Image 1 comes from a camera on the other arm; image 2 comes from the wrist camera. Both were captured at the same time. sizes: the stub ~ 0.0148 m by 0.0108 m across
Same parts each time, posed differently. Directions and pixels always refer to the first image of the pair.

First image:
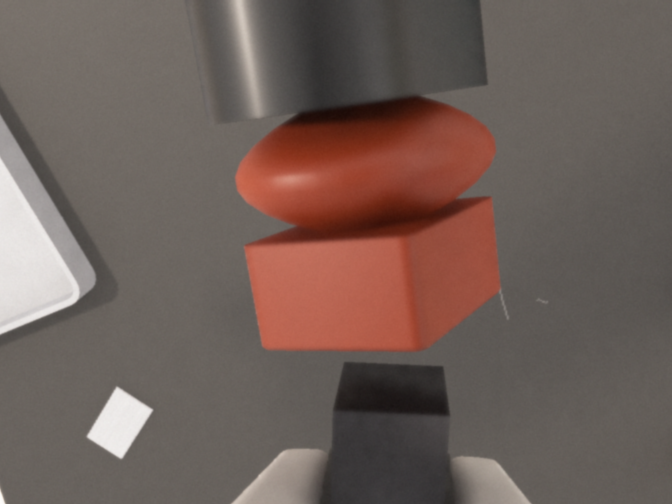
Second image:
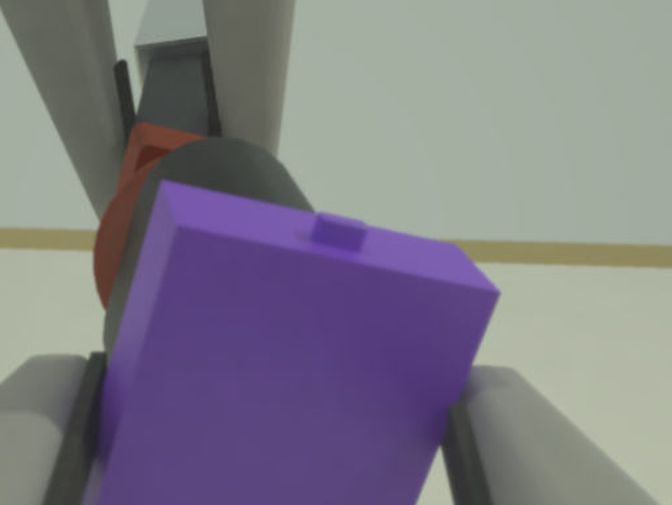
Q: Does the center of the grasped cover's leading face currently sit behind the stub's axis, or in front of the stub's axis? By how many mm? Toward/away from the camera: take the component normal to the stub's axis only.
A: in front, 1.6 mm

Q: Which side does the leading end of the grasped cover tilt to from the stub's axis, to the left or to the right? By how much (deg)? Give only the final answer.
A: right, 10 degrees

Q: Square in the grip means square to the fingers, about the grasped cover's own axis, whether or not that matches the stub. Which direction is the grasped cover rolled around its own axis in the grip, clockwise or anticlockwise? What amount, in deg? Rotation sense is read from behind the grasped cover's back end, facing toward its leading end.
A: clockwise, 16 degrees

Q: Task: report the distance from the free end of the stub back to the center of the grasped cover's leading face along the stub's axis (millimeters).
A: 7.5 mm

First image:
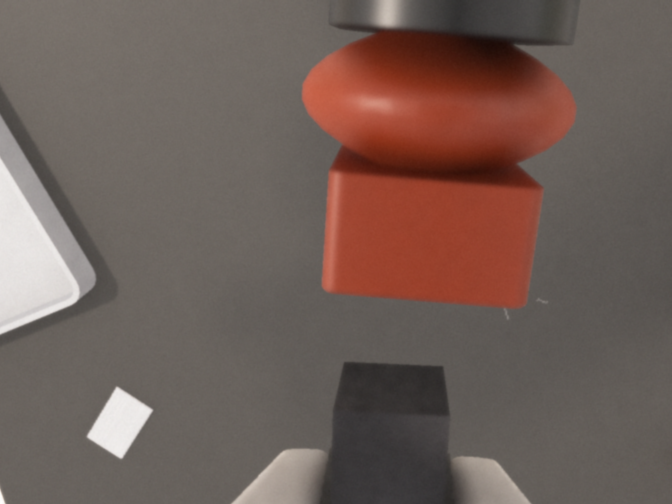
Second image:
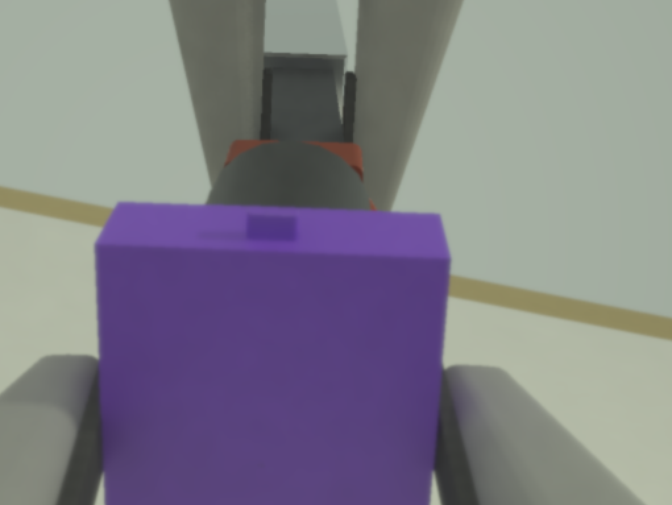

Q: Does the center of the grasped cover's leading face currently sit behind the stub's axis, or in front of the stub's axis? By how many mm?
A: in front, 4.3 mm

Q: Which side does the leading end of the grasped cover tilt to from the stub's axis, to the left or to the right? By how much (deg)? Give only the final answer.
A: left, 3 degrees

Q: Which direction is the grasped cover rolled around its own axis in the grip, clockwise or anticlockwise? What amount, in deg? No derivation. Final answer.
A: 0 degrees

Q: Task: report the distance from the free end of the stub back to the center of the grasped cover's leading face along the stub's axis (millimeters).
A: 12.8 mm

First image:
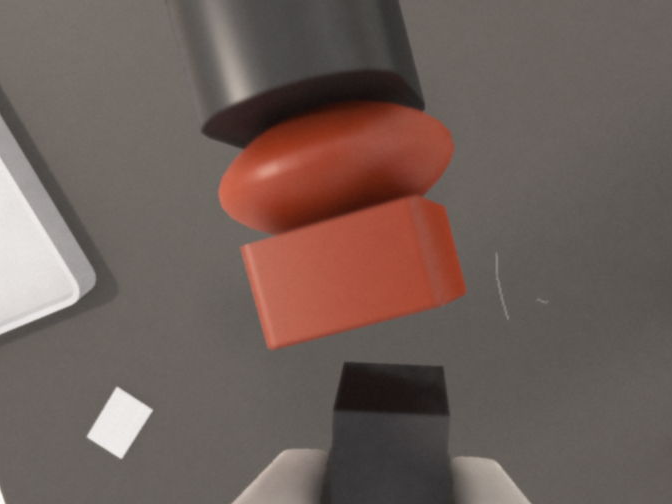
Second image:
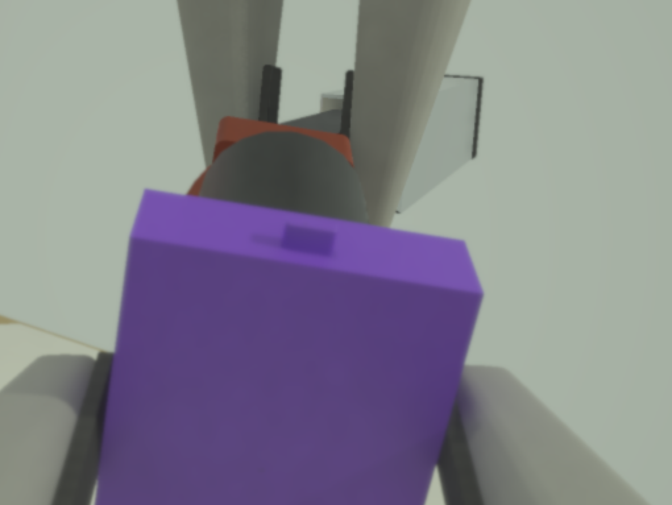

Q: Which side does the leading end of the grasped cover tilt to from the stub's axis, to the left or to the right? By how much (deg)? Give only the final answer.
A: right, 17 degrees

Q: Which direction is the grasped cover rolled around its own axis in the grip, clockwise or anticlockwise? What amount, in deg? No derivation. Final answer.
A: clockwise, 9 degrees

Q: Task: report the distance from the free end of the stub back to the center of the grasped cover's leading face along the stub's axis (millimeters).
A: 6.9 mm
